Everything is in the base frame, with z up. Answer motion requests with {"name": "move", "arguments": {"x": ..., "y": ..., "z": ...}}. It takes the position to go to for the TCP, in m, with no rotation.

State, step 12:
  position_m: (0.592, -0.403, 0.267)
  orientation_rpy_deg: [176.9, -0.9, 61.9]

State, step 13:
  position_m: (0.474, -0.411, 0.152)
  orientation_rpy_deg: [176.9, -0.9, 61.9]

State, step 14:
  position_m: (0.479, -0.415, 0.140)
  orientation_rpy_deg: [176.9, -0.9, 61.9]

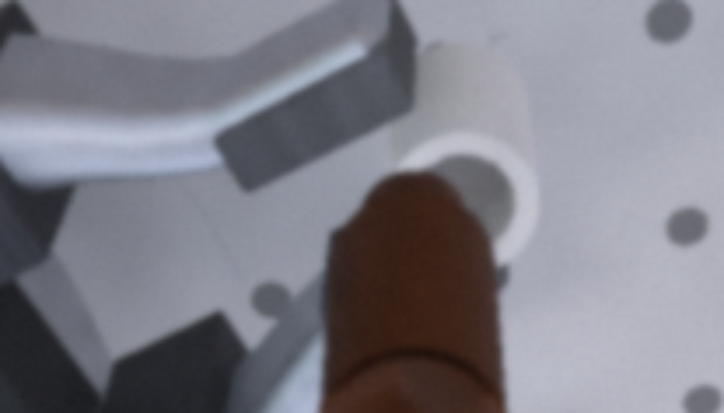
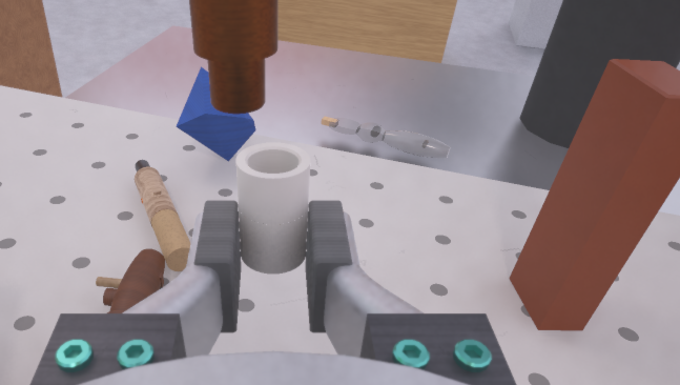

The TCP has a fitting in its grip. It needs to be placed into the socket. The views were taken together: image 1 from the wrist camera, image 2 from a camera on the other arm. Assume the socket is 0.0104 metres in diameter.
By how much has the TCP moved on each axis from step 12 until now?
(-0.113, -0.012, -0.127)
